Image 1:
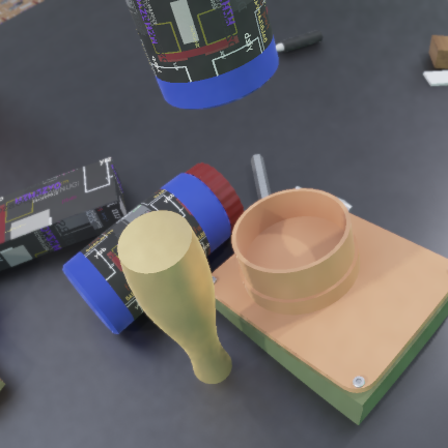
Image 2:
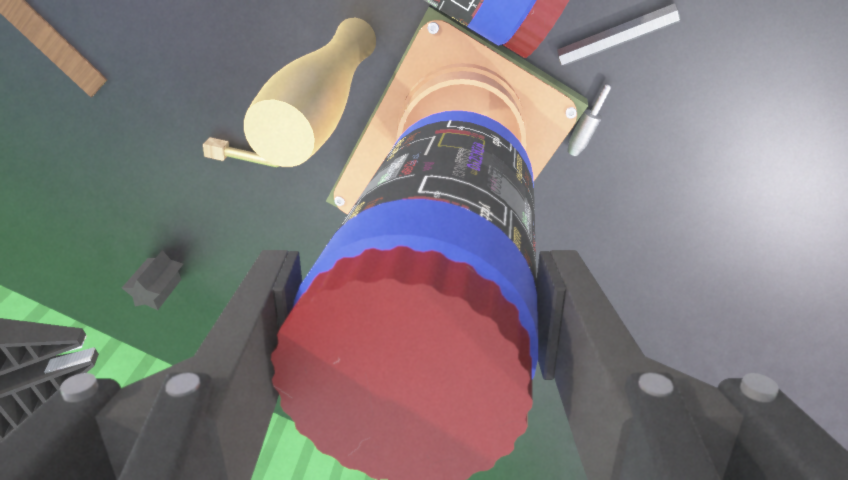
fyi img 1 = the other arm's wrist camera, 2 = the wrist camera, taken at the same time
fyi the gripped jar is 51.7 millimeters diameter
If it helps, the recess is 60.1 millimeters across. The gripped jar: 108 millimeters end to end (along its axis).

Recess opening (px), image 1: (290, 227)
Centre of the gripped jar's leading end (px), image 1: (221, 77)
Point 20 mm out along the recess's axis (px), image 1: (282, 198)
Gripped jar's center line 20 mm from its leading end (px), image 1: (208, 37)
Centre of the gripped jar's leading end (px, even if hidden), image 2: (458, 182)
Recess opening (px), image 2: (460, 145)
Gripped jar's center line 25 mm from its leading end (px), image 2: (450, 211)
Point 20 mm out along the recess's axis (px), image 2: (460, 158)
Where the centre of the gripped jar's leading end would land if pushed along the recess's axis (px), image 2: (460, 117)
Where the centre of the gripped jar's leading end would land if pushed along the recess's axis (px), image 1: (265, 226)

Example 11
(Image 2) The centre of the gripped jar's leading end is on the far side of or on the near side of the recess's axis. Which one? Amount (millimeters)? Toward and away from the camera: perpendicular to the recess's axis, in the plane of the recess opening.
14.1 mm to the near side

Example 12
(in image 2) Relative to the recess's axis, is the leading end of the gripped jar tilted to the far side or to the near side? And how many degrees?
1 degree to the near side

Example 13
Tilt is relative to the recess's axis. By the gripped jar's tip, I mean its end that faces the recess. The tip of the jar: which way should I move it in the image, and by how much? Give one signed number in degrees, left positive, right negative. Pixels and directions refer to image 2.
5°

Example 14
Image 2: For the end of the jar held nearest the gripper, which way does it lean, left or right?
left

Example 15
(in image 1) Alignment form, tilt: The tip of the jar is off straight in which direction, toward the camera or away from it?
The tip is off straight by 5° away from the camera.

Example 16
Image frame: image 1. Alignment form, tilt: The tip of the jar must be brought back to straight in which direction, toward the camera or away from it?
The tip must be brought back 5° toward the camera.

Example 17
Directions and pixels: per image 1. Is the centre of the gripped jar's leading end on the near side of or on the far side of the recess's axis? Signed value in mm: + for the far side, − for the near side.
6.0

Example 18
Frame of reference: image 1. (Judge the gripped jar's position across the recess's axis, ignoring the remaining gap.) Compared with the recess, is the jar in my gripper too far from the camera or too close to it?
It's too far from the camera.

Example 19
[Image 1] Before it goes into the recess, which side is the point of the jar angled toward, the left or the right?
It's angled toward the right.
